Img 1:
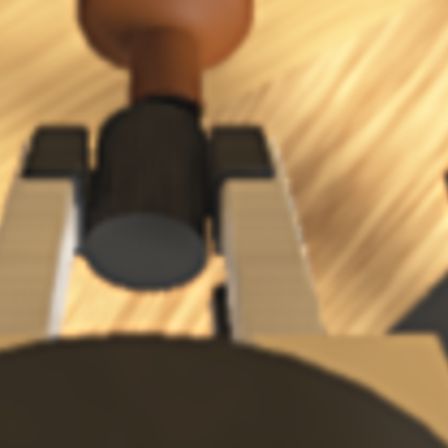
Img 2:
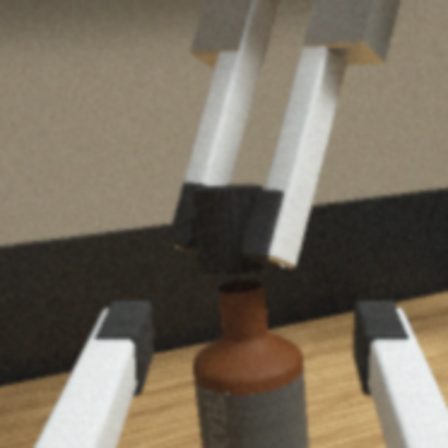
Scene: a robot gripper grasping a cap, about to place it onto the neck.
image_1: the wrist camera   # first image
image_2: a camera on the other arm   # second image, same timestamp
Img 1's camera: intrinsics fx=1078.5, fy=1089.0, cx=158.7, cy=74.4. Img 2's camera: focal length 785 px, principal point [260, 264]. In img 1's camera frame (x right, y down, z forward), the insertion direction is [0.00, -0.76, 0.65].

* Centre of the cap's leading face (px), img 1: [152, 143]
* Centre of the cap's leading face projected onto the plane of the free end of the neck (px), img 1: [152, 118]
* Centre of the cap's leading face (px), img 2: [231, 268]
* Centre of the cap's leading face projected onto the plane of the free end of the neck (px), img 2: [233, 285]

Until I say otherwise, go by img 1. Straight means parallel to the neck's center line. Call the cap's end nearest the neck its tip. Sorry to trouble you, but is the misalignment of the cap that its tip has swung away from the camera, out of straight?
Yes

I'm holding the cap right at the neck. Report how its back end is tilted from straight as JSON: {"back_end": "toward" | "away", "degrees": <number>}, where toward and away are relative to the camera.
{"back_end": "toward", "degrees": 7}
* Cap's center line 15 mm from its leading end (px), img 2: [229, 214]
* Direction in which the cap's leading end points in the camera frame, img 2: [0.04, 0.98, 0.18]
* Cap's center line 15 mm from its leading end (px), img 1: [147, 215]
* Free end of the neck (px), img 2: [240, 286]
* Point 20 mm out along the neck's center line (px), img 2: [234, 216]
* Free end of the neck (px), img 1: [165, 115]

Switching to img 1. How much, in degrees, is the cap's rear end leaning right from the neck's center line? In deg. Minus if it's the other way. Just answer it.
-3
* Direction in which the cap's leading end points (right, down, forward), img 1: [0.04, -0.67, 0.74]
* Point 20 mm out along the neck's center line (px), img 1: [166, 218]
